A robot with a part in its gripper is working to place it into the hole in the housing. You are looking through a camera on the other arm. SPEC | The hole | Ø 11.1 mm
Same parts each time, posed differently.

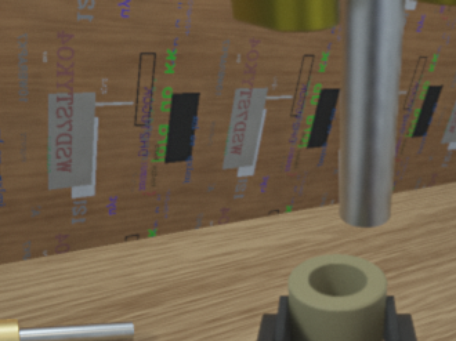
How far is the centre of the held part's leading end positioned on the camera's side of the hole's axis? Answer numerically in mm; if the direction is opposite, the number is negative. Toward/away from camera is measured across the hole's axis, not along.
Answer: -10
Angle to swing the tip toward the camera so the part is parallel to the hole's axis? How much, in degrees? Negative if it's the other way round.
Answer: 2
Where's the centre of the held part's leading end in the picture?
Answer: [364, 213]
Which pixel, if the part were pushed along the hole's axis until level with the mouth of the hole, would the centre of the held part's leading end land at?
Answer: [363, 252]

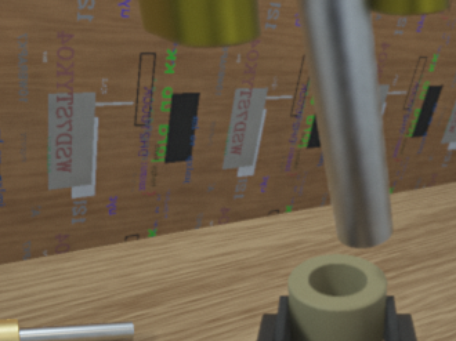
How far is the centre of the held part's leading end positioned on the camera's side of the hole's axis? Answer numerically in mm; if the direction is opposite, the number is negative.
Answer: 2
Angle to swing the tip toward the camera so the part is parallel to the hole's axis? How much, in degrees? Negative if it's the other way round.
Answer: 6
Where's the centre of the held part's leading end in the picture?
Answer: [365, 230]
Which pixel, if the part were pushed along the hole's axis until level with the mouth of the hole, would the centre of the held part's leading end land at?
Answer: [362, 286]

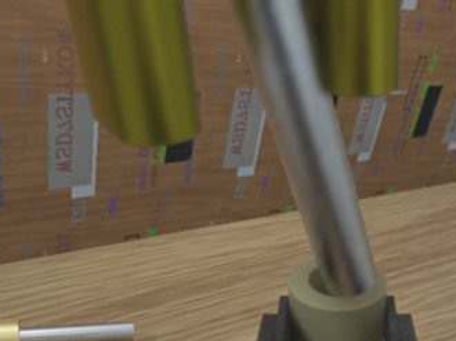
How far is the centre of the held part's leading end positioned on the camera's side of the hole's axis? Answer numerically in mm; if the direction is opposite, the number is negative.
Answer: 3
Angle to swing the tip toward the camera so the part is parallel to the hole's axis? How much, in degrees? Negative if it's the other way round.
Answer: 8
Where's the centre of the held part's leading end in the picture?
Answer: [350, 278]
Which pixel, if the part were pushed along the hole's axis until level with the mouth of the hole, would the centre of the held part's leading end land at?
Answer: [350, 290]

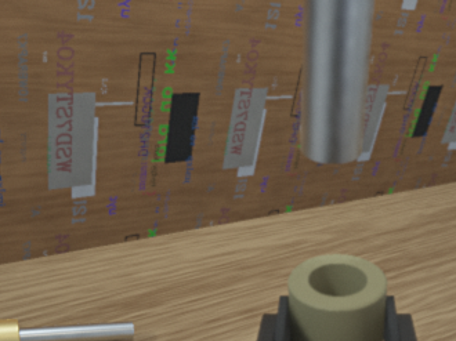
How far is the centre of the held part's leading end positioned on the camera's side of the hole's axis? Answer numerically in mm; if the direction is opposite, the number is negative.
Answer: 2
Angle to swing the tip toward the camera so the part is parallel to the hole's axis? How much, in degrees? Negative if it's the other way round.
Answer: 3
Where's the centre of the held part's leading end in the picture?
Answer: [331, 149]
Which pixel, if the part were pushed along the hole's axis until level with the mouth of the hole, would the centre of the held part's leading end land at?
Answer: [329, 284]

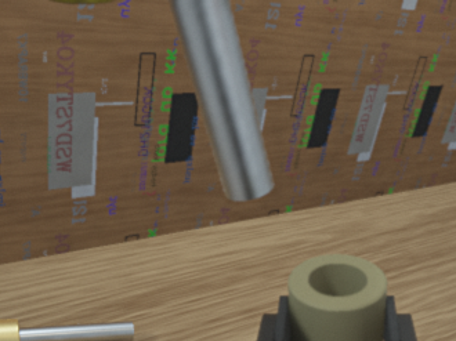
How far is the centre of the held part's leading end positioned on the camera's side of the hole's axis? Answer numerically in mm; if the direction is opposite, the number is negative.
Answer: -18
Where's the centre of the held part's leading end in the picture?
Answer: [249, 188]
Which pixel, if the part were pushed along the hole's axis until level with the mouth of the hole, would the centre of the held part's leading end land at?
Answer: [252, 231]

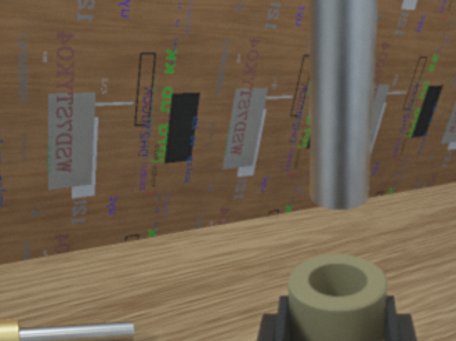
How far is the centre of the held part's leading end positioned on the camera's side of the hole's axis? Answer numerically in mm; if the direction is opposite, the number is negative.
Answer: 0
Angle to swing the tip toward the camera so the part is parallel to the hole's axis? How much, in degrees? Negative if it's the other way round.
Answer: 0
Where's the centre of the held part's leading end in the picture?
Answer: [339, 196]
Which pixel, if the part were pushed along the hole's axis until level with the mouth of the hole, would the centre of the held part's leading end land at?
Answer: [337, 279]

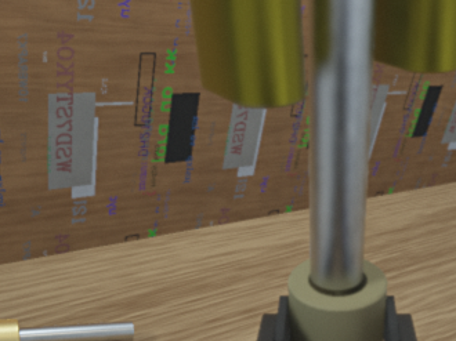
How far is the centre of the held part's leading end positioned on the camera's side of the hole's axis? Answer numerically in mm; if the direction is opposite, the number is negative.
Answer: 0
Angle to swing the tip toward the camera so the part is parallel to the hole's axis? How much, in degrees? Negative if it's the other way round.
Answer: 0
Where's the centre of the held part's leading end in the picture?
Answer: [336, 274]
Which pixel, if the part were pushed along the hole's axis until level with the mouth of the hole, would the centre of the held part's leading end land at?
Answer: [336, 278]

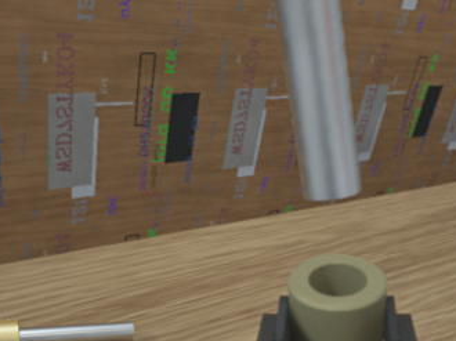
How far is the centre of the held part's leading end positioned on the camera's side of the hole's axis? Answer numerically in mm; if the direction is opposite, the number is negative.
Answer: 1
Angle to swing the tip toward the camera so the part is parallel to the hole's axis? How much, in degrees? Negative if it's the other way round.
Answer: -15
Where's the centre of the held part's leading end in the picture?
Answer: [332, 193]
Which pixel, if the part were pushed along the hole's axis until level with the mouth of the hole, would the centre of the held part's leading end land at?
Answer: [331, 282]
